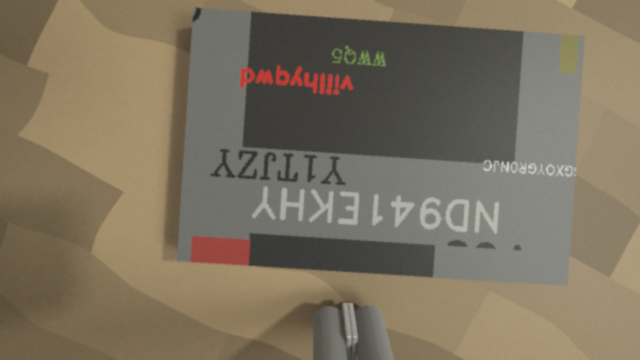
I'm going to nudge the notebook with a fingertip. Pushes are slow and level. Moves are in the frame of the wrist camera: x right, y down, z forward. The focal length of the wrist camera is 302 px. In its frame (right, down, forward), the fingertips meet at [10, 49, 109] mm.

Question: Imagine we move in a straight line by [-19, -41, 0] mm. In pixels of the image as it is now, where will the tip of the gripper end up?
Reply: [294, 202]

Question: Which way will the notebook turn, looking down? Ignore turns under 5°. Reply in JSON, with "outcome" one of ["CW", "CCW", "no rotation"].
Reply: {"outcome": "CW"}
